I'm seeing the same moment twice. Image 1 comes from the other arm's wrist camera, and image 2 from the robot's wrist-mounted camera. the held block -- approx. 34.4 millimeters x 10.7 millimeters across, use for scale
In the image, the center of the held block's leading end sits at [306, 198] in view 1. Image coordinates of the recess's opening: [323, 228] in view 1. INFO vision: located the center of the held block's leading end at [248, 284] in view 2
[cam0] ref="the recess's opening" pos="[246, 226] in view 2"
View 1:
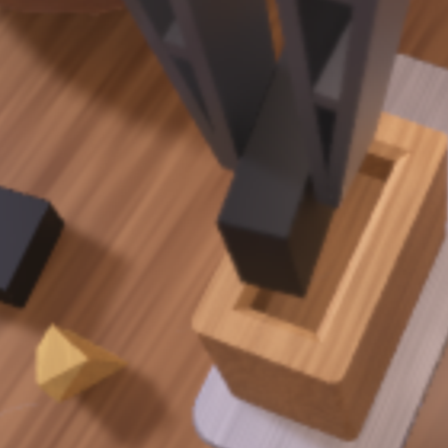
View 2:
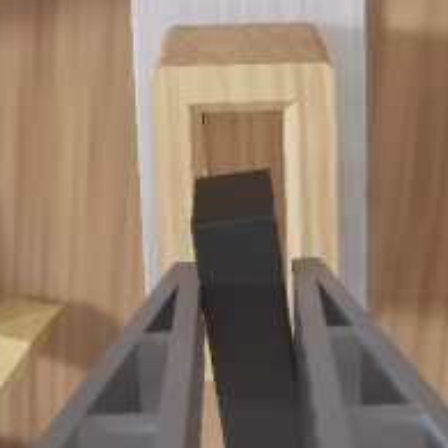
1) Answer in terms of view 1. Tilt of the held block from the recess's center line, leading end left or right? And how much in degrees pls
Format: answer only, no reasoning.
0 deg
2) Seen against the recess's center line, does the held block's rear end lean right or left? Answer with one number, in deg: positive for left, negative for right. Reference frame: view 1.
0
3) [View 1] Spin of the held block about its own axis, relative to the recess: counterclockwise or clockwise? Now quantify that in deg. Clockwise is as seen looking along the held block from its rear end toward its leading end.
6 deg counterclockwise
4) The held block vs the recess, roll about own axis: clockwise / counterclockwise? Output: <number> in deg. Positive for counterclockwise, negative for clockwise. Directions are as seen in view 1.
6
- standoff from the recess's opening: 17.0 mm
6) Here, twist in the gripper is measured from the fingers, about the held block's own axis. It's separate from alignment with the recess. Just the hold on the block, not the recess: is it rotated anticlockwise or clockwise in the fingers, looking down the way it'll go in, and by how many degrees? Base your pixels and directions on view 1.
Anticlockwise, 6°
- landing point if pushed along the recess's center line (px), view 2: [247, 245]
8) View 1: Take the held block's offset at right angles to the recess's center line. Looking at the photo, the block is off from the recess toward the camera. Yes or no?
Yes
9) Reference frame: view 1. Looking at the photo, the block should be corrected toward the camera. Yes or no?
No
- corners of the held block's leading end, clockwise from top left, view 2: [195, 177], [269, 167], [300, 387], [228, 397]
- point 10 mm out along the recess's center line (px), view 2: [247, 247]
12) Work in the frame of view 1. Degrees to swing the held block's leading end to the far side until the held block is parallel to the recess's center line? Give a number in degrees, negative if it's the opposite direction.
0
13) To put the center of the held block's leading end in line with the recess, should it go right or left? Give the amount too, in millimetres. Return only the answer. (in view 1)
1.8 mm right
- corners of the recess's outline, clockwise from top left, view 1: [331, 134], [396, 156], [315, 329], [247, 304]
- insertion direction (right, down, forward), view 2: [-0.03, -0.21, 0.98]
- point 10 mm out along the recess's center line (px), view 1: [318, 202]
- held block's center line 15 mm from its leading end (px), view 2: [250, 325]
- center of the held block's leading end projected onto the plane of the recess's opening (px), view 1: [316, 243]
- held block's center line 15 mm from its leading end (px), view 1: [295, 152]
